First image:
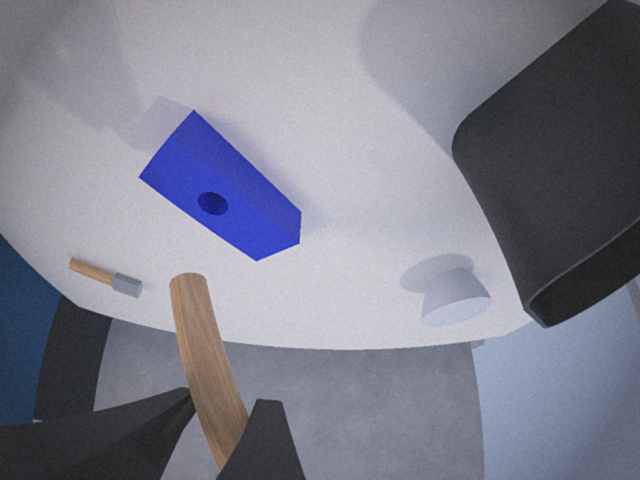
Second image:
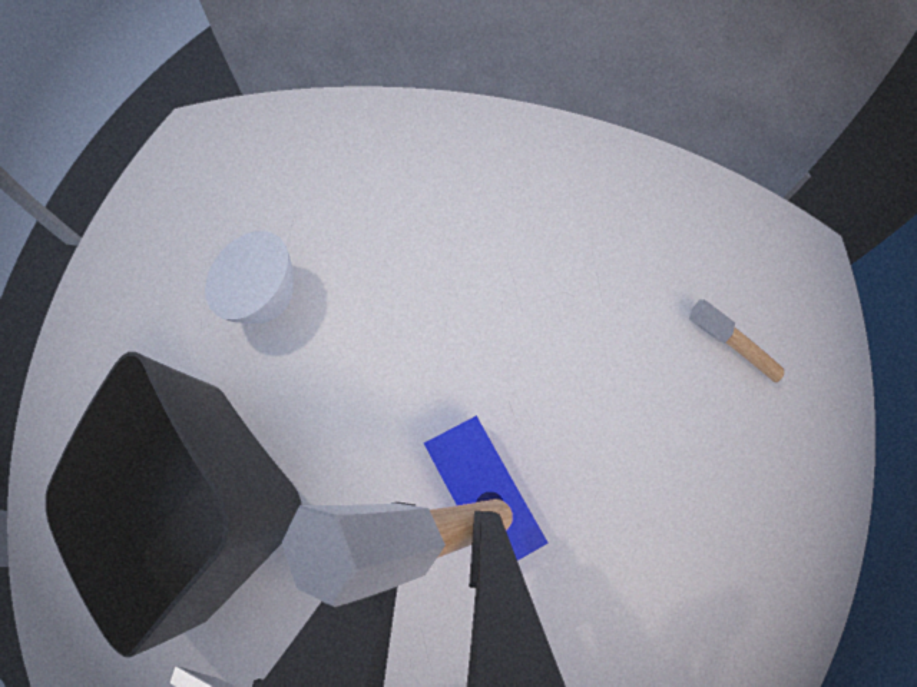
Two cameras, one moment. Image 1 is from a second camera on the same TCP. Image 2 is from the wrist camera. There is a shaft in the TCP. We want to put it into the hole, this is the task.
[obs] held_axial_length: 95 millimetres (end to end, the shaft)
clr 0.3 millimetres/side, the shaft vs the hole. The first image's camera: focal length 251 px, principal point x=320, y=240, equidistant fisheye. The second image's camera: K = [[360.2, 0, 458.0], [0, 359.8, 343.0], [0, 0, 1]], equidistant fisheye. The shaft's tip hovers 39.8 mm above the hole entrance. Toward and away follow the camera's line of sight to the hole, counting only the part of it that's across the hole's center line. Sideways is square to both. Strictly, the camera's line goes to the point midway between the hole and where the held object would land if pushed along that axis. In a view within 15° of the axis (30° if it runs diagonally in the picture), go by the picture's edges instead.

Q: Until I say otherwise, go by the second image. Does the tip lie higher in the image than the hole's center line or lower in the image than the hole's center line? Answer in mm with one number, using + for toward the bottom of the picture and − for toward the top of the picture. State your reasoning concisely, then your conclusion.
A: Tip at x=495, y=516, hole at x=489, y=505
Gap along the axis ≈ 39.8 mm
Pushed straight in, it lands at x=488, y=505
Its miss has a component of 0.1 px toward the top of the picture
Scale that way ≈ 1.88 px/mm
Offset = 0.1 / 1.88 = 0.1 mm
Answer: -0.1
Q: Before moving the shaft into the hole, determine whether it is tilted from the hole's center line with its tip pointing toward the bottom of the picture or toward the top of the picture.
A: down
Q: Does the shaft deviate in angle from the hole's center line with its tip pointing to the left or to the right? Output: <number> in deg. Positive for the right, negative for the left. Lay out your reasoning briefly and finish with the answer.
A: Tip at x=495, y=516
50 mm back along its center line: x=435, y=533
If it were straight, that would be at x=513, y=543
The difference has a component of 77.6 px to the left
At about 3.65 px/mm, that's 77.6 / 3.65 = 21.3 mm
Its back end leans asin(21.3 / 50) = 25° that way, so its tip points to the right
Answer: +25
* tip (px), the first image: x=187, y=284
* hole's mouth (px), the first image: x=212, y=204
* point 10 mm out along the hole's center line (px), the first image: x=206, y=220
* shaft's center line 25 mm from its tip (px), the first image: x=202, y=350
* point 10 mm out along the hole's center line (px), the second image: x=491, y=507
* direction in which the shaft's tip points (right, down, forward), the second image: [0.43, 0.33, 0.84]
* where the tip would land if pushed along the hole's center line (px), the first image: x=214, y=204
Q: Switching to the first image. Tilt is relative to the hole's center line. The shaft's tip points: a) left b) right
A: a
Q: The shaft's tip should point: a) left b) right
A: b
